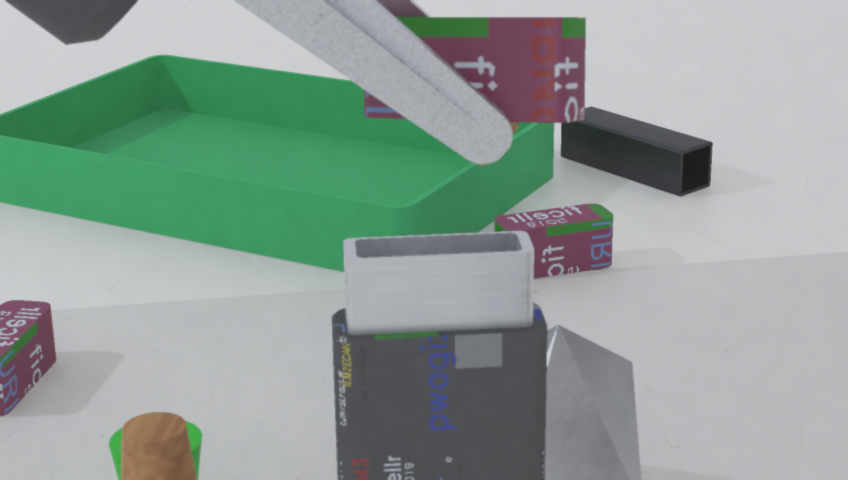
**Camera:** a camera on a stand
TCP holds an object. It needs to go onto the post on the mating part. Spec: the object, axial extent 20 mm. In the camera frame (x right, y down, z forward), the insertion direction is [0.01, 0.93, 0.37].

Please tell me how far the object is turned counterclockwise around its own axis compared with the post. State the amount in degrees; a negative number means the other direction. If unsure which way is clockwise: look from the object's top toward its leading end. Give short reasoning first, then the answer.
Across its leading end, its midline runs from (375, 115) to (576, 121)
Matched to the post, that would run from (363, 118) to (580, 118)
So it's rolled about 29° clockwise
Answer: -29

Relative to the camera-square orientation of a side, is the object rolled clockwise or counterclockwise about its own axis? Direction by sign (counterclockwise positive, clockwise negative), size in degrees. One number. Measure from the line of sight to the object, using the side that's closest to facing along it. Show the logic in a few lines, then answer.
Across its leading end, its midline runs from (375, 115) to (576, 121)
Square to the camera, that would run from (364, 118) to (582, 119)
So it's rolled about 23° clockwise
Answer: -23

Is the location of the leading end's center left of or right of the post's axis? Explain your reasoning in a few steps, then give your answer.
Leading end at (472, 118), post at (437, 245)
Gap along the axis ≈ 26.5 mm
Pushed straight on, it lands at (473, 243)
Its miss has a component of 35.0 px right
Scale that way ≈ 4.95 px/mm
Offset = 35.0 / 4.95 = 7.1 mm
Answer: Right

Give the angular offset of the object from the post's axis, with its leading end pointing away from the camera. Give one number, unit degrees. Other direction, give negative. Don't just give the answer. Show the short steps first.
Leading end at (472, 118)
10 mm back along its center line: (473, 67)
If it were straight, that would be at (472, 69)
The difference has a component of 3.4 px farther from the camera
At about 1.39 px/mm, that's 3.4 / 1.39 = 2.4 mm
Its top leans asin(2.4 / 10) = 14° that way, so its leading end points closer to the camera
Answer: -14

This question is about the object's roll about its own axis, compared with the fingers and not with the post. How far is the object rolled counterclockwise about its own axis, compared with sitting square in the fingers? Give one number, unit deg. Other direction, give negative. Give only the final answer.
-30

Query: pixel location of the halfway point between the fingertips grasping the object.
(491, 120)

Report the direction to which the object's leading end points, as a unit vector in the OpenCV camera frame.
[0.00, 0.99, 0.13]

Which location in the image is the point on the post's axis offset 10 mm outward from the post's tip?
(437, 198)

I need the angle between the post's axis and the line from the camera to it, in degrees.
68°

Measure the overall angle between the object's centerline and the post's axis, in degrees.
14°

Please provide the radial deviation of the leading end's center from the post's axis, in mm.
7.1 mm
